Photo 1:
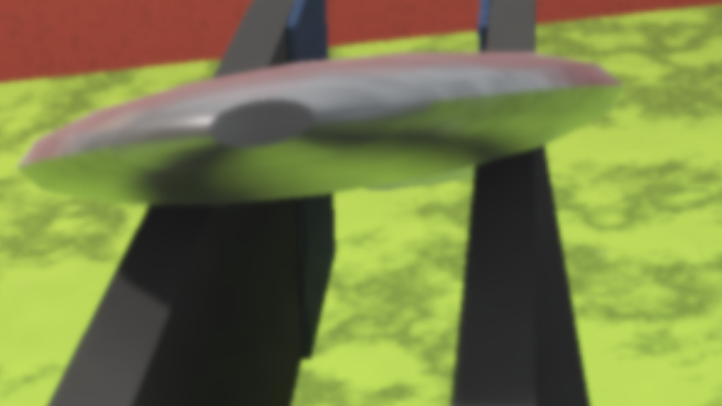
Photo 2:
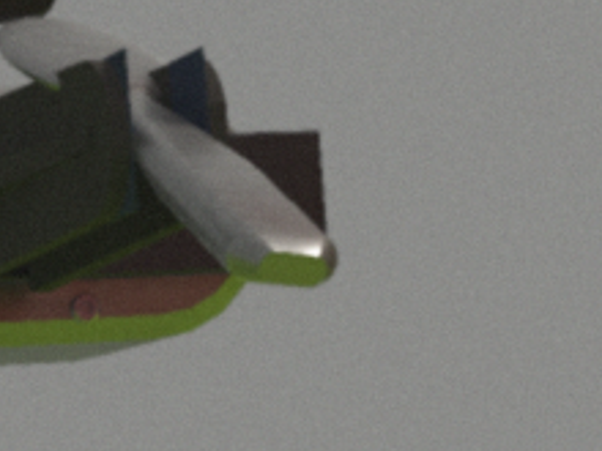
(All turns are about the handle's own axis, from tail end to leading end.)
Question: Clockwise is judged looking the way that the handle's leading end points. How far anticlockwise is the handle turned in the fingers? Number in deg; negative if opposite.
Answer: 8

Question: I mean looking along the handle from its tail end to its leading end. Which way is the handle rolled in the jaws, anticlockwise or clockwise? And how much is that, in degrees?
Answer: Anticlockwise, 8°

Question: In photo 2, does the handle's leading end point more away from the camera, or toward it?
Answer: Toward

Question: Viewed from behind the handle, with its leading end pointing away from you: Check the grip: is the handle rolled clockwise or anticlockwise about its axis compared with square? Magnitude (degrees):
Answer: Anticlockwise, 8°
